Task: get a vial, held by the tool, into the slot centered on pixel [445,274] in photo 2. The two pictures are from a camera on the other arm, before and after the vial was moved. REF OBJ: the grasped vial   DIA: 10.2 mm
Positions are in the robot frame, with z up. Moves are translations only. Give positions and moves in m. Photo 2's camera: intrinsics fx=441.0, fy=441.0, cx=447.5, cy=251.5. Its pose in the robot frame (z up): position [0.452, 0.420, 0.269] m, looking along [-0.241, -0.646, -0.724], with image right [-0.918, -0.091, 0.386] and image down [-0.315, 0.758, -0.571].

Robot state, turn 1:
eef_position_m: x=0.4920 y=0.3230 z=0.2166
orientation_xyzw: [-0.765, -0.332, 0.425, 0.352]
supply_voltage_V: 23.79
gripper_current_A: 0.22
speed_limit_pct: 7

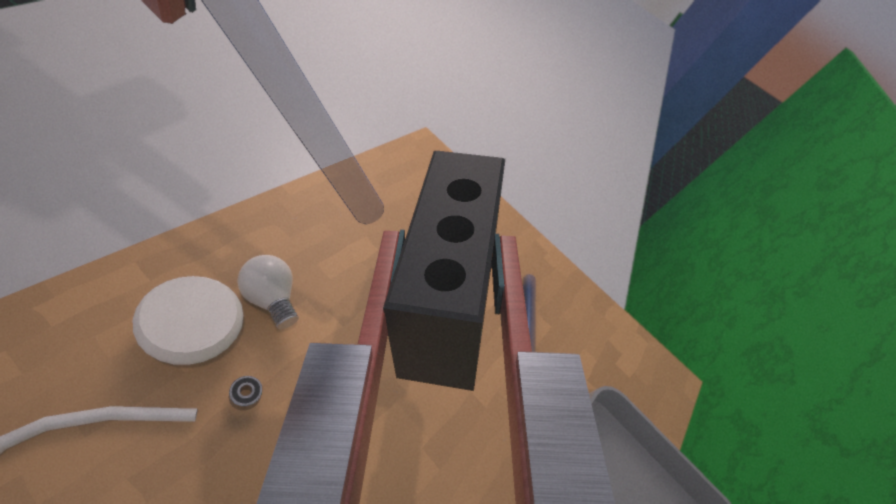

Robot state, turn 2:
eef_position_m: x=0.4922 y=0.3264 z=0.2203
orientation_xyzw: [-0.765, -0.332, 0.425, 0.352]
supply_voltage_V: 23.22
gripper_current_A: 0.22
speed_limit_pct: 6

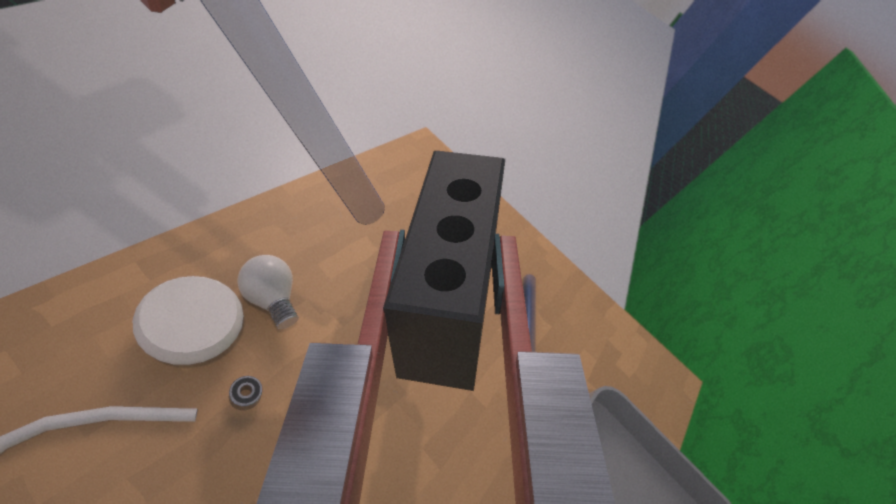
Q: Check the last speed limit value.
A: 6%

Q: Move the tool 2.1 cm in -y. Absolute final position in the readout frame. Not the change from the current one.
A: x=0.4922 y=0.3054 z=0.2203

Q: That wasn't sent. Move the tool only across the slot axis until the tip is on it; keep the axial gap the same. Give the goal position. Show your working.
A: Now at x=0.4922 y=0.3264 z=0.2203
Move by x=-0.0231 y=0.0160 z=0.0097
x: 0.4922 - 0.0231 = 0.4691
y: 0.3264 + 0.0160 = 0.3424
z: 0.2203 + 0.0097 = 0.2300
=> x=0.4691 y=0.3424 z=0.2300

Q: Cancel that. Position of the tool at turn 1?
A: x=0.4920 y=0.3230 z=0.2166
